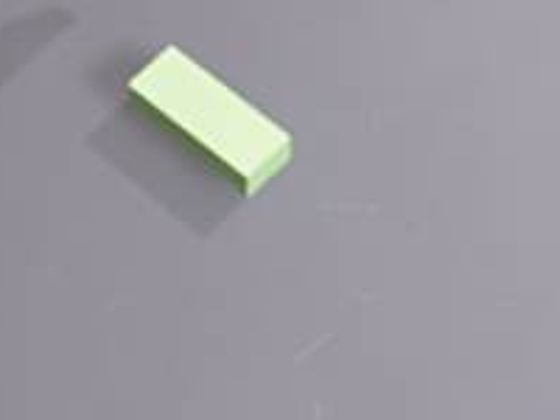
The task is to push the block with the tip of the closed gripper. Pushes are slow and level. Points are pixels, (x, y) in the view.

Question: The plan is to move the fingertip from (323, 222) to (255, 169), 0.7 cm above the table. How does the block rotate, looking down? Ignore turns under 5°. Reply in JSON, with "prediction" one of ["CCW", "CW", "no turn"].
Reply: {"prediction": "no turn"}
